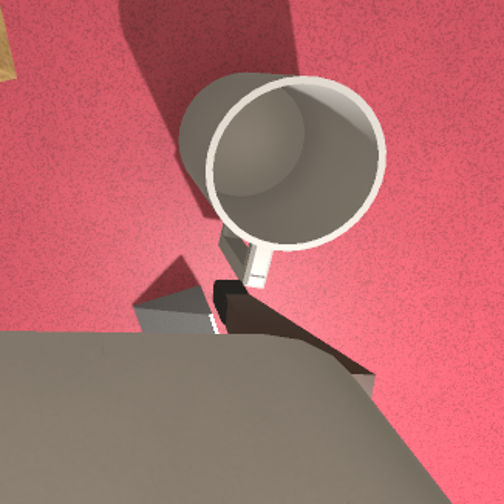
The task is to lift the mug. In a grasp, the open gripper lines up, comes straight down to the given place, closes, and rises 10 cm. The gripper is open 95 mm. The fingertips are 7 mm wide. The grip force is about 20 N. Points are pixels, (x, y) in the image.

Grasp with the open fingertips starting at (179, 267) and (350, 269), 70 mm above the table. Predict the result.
It's held firmly, and lifts cleanly.
